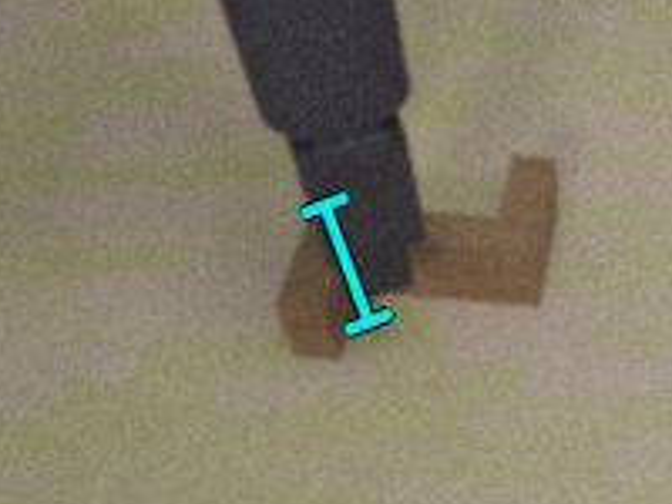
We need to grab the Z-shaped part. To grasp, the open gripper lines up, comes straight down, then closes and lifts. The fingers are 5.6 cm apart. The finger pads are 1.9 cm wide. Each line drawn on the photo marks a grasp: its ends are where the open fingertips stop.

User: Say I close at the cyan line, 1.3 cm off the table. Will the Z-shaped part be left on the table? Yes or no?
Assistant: No
